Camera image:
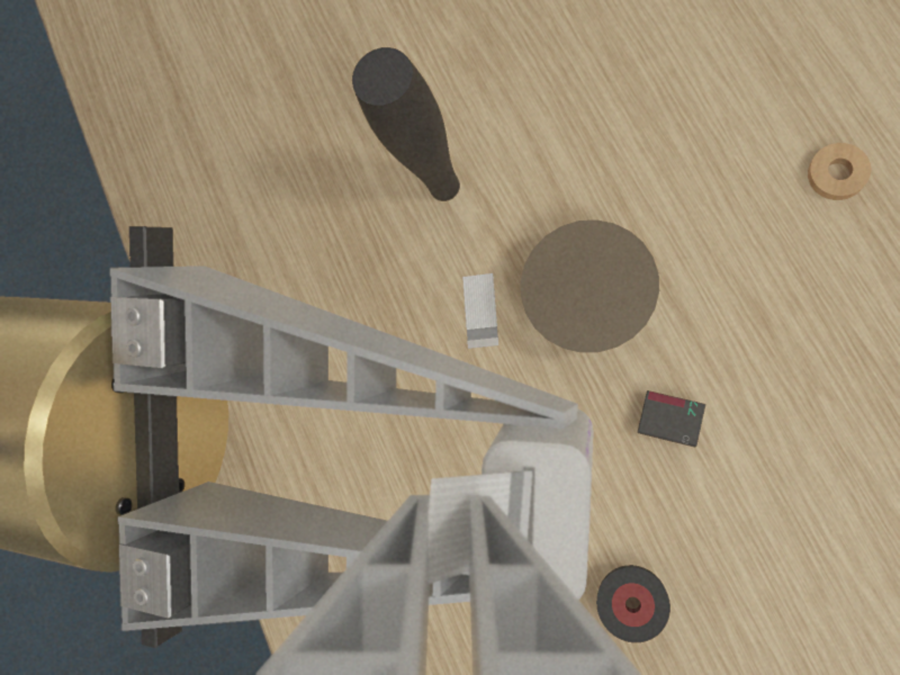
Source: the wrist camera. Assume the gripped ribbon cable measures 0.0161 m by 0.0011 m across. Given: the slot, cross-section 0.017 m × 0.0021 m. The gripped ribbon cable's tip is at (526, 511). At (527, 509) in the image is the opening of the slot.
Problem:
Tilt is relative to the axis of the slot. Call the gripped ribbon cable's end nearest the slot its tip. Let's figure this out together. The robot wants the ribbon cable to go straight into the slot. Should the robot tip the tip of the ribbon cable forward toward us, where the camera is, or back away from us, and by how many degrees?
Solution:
Forward toward us, 8 degrees.
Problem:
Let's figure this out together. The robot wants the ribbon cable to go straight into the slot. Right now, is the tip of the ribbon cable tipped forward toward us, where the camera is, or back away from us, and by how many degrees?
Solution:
Back away from us, 8 degrees.
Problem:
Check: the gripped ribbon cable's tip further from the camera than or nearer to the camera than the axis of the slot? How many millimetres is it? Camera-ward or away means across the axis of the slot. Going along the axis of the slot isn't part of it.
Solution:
0 mm
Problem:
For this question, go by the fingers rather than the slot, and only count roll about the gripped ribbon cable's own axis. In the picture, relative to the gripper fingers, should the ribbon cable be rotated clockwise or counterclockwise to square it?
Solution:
It should be rotated counterclockwise.
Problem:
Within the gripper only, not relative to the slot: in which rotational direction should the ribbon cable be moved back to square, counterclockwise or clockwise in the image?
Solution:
Counterclockwise
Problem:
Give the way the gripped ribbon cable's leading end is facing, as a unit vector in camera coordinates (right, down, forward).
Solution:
[0.47, 0.11, 0.87]
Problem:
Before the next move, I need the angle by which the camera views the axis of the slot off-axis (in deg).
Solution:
19
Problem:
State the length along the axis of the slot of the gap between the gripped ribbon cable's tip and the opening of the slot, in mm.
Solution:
2
